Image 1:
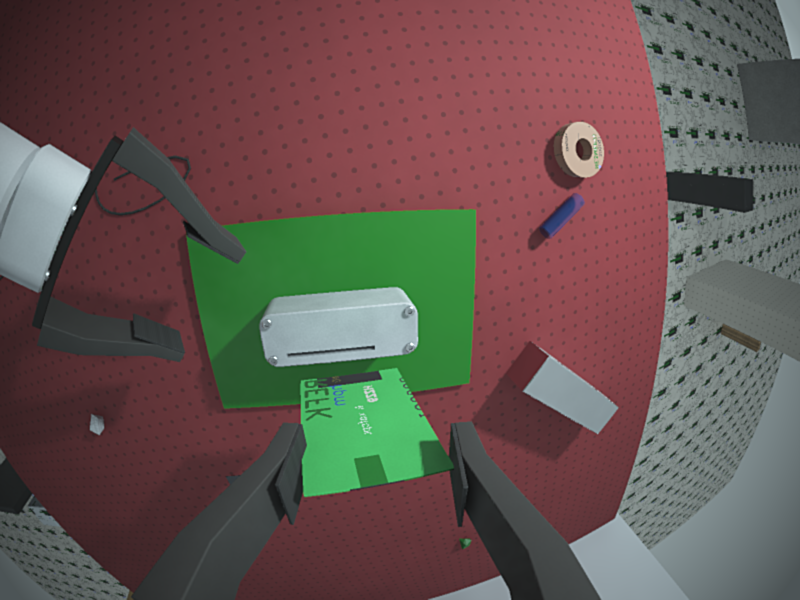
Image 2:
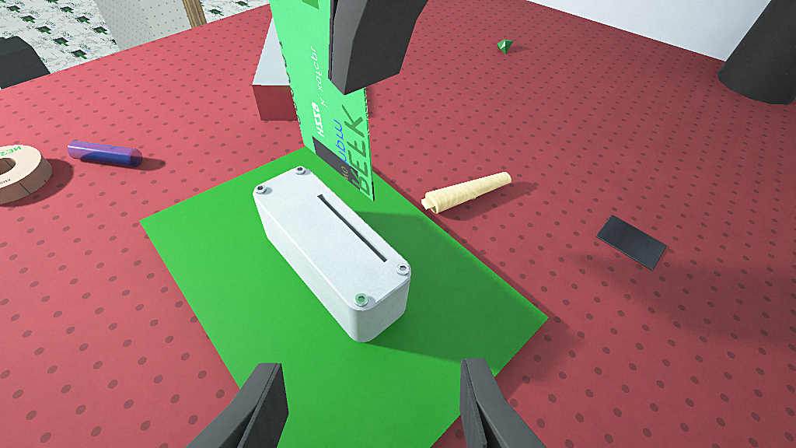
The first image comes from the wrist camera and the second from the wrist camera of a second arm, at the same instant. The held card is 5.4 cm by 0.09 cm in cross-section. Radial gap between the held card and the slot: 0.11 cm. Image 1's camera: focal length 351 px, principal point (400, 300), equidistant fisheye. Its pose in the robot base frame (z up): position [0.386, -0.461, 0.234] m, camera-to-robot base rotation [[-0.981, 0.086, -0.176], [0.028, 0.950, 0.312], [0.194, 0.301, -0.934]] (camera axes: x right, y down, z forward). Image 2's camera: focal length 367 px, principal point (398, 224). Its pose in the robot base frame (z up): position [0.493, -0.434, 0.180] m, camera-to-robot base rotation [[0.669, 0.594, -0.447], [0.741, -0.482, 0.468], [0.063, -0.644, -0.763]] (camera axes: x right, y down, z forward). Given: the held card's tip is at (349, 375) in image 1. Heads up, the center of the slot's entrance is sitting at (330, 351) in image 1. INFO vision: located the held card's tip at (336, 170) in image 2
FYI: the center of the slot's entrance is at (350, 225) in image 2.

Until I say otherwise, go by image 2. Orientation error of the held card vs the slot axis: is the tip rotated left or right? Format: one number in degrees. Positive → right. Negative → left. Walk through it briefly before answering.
Tip at (336, 170)
50 mm back along its center line: (318, 64)
If it were straight, that would be at (327, 65)
The difference has a component of 9.7 px left
At about 2.82 px/mm, that's 9.7 / 2.82 = 3.4 mm
Its back end leans asin(3.4 / 50) = 4° that way, so its tip points right
Answer: 4

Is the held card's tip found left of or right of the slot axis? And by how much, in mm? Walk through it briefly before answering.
Tip at (336, 170), slot at (350, 225)
Gap along the axis ≈ 30.3 mm
Pushed straight in, it lands at (340, 214)
Its miss has a component of 9.5 px left
Scale that way ≈ 1.94 px/mm
Offset = 9.5 / 1.94 = 4.9 mm
Answer: 4.9 mm left

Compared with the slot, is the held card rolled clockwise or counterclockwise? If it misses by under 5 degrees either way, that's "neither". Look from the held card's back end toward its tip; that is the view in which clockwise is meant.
neither

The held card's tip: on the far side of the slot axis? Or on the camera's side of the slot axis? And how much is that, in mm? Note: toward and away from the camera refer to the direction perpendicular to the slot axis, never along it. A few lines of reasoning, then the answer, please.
Image 2: tip at (336, 170), slot at (350, 225)
Image 1: tip at (349, 375), slot at (330, 351)
Let g be the gap along the axis, d the offset away from image 2's camera, and s the offset to the right in image 2
s ≈ -4.9 mm
In image 2 it looks 25.8 mm out along the axis: 0.64 g + 0.77 d + 0.02 s = 25.8
In image 1 it looks 9.8 mm across the axis (right is positive): 0.87 d - 0.49 s = 9.8
Solving: g = 30.2 mm, d = 8.5 mm
Answer: 8.5 mm to the far side

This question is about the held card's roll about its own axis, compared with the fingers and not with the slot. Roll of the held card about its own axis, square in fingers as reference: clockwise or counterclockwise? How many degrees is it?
0 degrees

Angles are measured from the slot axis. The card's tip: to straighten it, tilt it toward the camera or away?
Away, by 2°.

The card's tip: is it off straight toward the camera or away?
Toward, by 2°.
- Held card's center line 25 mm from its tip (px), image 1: (355, 398)
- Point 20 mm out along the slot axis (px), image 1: (331, 367)
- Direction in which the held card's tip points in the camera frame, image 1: [-0.25, -0.26, 0.93]
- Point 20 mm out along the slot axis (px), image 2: (349, 198)
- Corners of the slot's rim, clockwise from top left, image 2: (317, 196), (321, 193), (389, 258), (384, 262)
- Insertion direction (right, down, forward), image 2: [-0.06, 0.64, 0.76]
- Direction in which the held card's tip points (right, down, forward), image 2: [0.01, 0.66, 0.75]
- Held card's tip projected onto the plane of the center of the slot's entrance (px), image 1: (346, 351)

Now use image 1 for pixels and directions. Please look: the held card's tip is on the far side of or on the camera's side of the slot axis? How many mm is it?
0.4 mm to the far side

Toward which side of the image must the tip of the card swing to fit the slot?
Right

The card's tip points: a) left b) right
a
